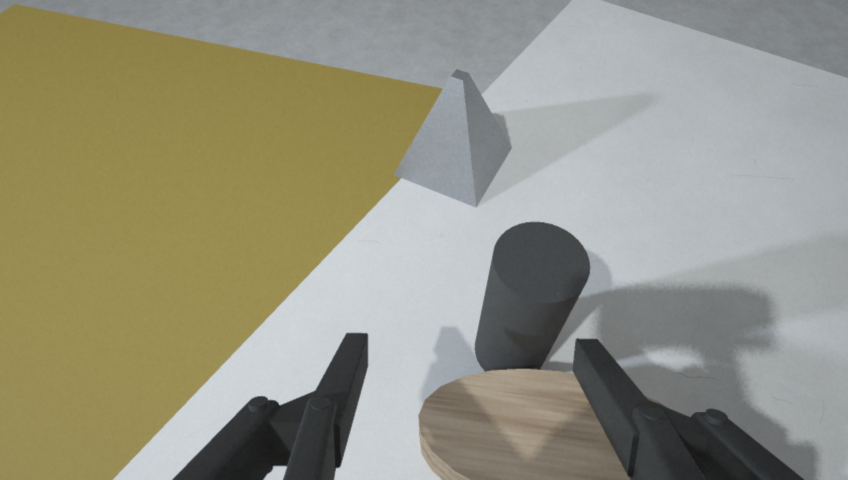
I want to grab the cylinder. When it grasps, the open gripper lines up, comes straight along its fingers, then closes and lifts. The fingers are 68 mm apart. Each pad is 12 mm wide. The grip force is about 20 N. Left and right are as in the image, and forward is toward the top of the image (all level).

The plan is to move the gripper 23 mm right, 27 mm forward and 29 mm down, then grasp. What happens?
It's held firmly, and lifts cleanly.
